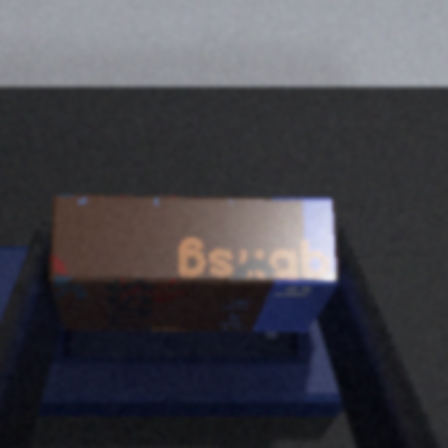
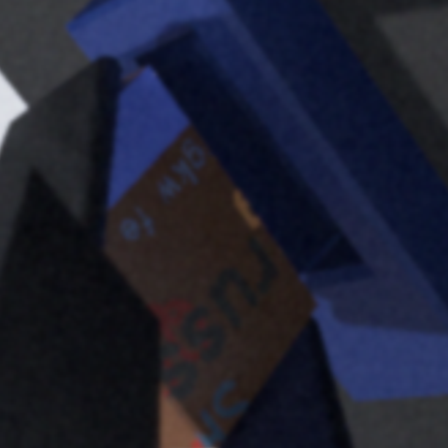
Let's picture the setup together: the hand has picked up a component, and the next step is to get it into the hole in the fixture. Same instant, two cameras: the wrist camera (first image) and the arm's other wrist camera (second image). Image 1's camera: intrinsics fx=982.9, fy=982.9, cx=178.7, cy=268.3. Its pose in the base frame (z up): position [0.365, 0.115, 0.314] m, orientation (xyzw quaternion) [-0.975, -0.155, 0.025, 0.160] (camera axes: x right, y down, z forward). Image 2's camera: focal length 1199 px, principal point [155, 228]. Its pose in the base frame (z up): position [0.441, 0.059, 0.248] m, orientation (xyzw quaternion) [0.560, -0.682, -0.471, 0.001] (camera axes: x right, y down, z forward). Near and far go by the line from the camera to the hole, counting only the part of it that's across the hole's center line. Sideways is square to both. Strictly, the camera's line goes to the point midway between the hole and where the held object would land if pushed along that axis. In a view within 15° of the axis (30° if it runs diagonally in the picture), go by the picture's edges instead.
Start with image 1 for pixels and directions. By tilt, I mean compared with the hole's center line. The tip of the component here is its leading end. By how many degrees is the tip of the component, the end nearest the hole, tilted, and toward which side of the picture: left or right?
2° to the left

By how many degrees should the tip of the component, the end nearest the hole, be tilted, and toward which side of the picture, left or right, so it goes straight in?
2° to the right

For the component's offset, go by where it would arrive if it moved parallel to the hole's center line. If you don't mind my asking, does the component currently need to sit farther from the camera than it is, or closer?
closer

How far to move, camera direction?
2.0 mm toward the camera.

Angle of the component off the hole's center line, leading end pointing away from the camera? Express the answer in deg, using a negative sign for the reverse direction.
1

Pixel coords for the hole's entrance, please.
[180, 316]

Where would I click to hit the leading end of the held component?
[185, 294]

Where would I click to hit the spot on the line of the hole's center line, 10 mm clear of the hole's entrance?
[180, 300]

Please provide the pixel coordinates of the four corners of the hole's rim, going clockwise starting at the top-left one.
[64, 279], [296, 279], [299, 354], [61, 354]

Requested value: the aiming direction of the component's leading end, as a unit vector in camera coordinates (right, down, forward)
[-0.04, 0.30, 0.95]

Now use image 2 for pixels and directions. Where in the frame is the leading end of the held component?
[207, 196]

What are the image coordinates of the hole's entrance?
[244, 168]

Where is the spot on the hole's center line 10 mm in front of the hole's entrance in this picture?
[210, 211]

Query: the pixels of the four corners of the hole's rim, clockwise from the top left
[125, 65], [188, 36], [361, 270], [292, 283]

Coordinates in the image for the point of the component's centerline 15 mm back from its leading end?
[151, 261]

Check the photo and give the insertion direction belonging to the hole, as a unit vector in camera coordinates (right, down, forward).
[0.53, -0.64, 0.56]

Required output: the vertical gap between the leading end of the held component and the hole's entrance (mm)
7.2 mm

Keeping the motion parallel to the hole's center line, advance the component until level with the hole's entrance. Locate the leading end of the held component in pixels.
[231, 166]

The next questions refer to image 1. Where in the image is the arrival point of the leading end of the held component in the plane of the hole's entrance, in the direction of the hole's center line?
[185, 305]
